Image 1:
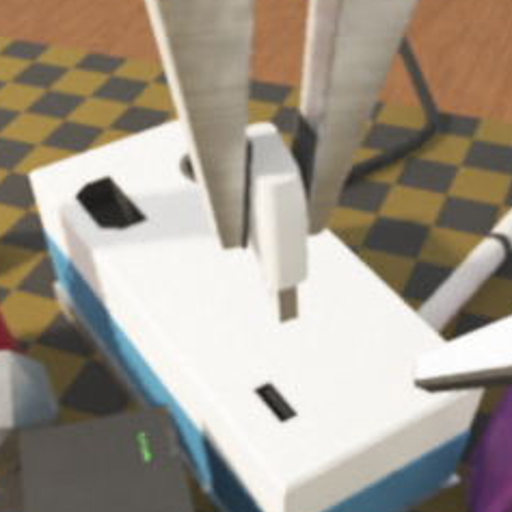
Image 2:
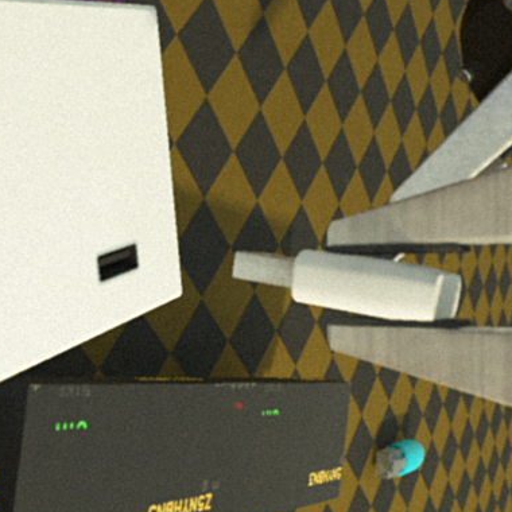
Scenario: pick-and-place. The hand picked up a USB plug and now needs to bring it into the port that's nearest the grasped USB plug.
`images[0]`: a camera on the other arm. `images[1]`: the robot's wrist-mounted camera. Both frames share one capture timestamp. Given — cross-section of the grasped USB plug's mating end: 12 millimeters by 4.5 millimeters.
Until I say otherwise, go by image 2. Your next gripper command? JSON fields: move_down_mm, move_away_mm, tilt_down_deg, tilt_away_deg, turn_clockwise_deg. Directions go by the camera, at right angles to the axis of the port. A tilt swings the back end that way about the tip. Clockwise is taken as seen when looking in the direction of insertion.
{"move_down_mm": 0.8, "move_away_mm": 1.2, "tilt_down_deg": -6, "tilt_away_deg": -1, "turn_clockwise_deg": -14}
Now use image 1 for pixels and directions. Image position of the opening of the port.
(275, 402)
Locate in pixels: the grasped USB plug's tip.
(280, 302)
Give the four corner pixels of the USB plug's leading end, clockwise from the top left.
(260, 285), (280, 279), (300, 319), (279, 325)
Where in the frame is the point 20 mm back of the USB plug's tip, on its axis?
(273, 220)
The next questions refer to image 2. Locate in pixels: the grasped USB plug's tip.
(250, 264)
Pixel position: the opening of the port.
(118, 262)
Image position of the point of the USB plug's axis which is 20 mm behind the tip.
(361, 283)
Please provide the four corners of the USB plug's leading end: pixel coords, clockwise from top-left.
(235, 250), (267, 252), (263, 277), (231, 277)
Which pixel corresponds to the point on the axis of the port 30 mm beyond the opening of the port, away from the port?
(255, 269)
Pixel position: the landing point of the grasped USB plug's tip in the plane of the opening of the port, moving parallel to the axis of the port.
(114, 258)
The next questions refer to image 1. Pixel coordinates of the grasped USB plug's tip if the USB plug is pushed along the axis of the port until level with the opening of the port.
(276, 397)
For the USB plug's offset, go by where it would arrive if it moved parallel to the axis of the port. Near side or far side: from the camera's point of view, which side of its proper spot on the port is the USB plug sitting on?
Far side
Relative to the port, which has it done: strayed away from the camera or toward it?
away
